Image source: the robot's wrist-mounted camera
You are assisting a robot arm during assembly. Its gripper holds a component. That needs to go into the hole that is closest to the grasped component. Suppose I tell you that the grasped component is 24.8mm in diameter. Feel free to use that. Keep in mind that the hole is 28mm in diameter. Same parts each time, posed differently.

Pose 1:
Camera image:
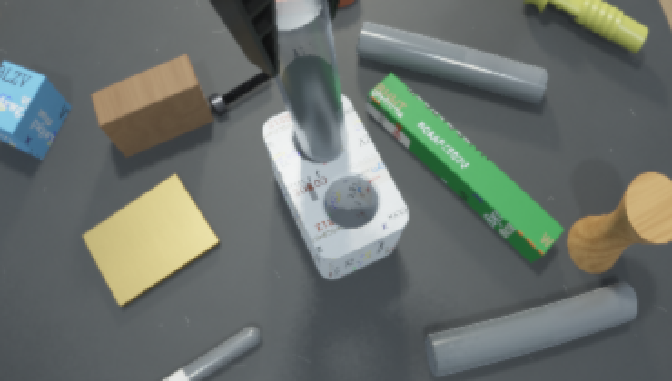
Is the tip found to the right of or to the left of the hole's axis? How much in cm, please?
0.3 cm right
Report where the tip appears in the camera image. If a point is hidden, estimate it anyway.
(324,139)

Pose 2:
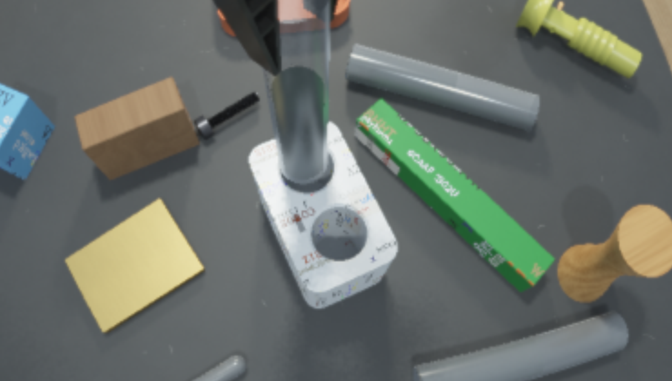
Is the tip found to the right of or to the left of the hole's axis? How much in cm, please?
0.2 cm left
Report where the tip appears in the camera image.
(303,162)

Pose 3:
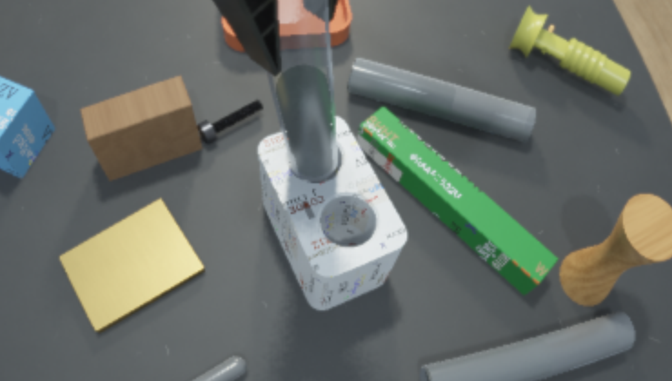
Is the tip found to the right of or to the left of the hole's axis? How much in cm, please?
0.1 cm left
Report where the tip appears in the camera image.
(313,159)

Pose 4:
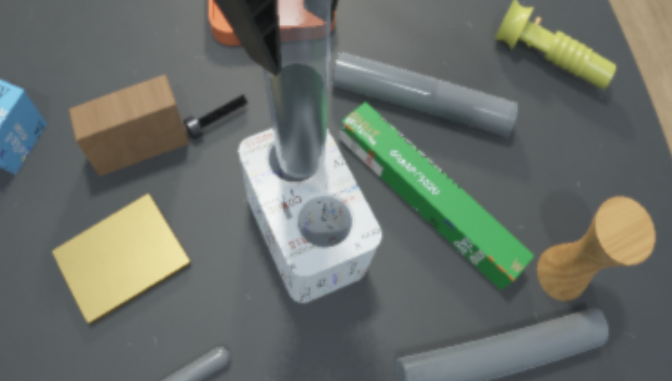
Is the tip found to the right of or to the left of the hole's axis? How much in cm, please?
0.4 cm right
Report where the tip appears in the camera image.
(301,156)
